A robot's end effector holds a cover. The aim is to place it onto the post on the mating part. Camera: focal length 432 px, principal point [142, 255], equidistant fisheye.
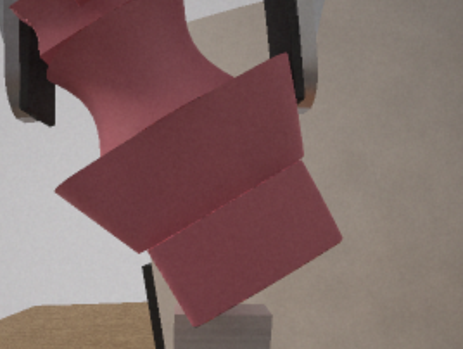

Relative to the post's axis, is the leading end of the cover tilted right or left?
right
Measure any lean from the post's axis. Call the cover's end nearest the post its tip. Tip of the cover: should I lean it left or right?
Left.
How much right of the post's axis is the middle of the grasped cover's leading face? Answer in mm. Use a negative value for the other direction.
6.7
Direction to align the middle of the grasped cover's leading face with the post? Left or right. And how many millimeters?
left, 6.7 mm
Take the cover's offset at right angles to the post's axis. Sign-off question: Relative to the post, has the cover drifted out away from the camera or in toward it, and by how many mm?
In toward the camera, 2.5 mm
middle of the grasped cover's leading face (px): [260, 274]
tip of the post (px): [221, 309]
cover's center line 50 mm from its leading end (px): [113, 34]
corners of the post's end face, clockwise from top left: [175, 303], [264, 304], [272, 315], [174, 314]
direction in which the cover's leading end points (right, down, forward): [0.52, 0.85, 0.08]
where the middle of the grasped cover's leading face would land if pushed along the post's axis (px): [258, 314]
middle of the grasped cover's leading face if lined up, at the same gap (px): [223, 270]
